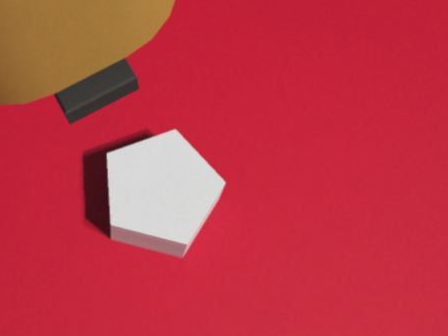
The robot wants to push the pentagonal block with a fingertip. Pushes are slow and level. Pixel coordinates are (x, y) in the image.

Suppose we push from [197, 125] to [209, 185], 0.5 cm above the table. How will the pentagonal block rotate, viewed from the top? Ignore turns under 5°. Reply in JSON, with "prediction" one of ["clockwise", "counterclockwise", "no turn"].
{"prediction": "clockwise"}
